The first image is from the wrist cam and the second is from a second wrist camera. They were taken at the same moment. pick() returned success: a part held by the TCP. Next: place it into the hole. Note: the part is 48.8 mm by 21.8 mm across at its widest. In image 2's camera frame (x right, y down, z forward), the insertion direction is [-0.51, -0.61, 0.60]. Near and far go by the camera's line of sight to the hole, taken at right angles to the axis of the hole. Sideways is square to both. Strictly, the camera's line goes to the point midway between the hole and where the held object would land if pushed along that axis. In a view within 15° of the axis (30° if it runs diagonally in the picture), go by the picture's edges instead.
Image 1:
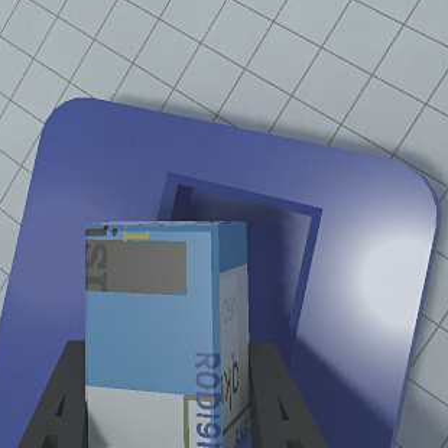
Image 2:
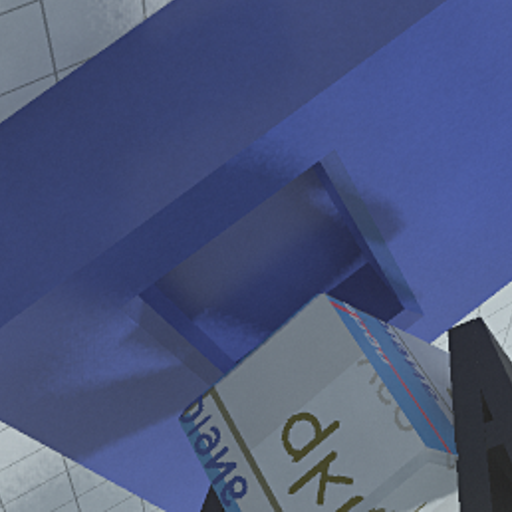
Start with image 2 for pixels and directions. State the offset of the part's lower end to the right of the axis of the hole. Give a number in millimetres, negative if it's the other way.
-0.5

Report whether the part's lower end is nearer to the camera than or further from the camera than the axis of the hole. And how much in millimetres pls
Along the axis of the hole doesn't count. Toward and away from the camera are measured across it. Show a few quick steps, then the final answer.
Image 2: leading end at (340, 382), hole at (296, 312)
Image 1: leading end at (188, 362), hole at (209, 338)
Let g be the gap along the axis, d the offset away from image 2's camera, and s the offset to the right in image 2
s ≈ -0.5 mm
In image 2 it looks 10.3 mm out along the axis: 0.91 g + 0.42 d = 10.3
In image 1 it looks 5.1 mm out along the axis: 0.33 g - 0.65 d + 0.69 s = 5.1
Solving: g = 12.3 mm, d = -2.1 mm
Final answer: nearer, 2.1 mm

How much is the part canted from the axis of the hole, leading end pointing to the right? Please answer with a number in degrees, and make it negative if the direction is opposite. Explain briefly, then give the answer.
Leading end at (340, 382)
10 mm back along its center line: (383, 450)
If it were straight, that would be at (386, 448)
The difference has a component of 3.2 px to the left
At about 8.29 px/mm, that's 3.2 / 8.29 = 0.4 mm
Its back end leans asin(0.4 / 10) = 2° that way, so its leading end points to the right
Final answer: 2

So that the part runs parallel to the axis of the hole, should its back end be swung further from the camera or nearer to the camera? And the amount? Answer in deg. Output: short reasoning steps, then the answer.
If it were straight, the part would be seen about 69° from end-on
It's seen about 69° from end-on
Its back end leans 69 - 69 = 0°
Final answer: 0 degrees

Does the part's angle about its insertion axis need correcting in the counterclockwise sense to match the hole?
No.

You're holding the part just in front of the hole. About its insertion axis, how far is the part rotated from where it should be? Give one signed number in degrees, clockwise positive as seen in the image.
-14°
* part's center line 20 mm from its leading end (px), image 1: (152, 386)
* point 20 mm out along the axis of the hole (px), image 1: (174, 356)
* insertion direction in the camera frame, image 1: [0.42, 0.11, 0.90]
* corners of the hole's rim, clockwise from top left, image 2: (140, 303), (325, 166), (412, 318), (274, 424)
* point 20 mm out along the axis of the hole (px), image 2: (381, 434)
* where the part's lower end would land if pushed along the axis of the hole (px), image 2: (289, 308)
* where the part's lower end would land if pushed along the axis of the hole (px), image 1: (209, 350)

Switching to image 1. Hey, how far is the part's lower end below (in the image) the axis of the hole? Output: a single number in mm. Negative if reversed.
1.9

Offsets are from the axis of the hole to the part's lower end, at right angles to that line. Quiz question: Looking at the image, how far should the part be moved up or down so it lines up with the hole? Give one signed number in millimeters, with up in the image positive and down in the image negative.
+1.9 mm
